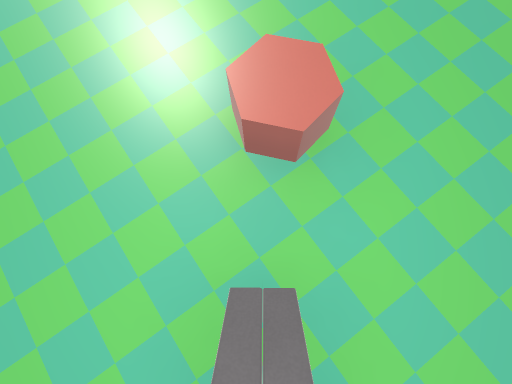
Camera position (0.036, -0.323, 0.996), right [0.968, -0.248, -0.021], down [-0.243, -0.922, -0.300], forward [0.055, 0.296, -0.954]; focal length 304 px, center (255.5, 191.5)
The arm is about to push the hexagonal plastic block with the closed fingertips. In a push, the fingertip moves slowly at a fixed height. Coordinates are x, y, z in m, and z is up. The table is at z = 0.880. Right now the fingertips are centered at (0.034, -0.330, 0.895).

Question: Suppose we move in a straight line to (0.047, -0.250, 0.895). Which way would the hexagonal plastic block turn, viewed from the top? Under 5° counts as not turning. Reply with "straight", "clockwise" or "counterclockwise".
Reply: clockwise
